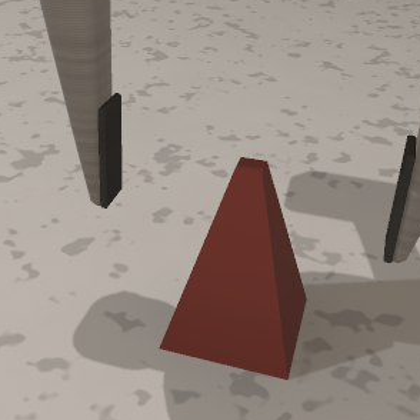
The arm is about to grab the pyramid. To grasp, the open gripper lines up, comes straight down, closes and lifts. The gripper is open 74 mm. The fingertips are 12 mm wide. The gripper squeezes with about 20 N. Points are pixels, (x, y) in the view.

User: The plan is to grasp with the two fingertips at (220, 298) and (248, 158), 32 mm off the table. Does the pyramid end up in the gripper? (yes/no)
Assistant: yes
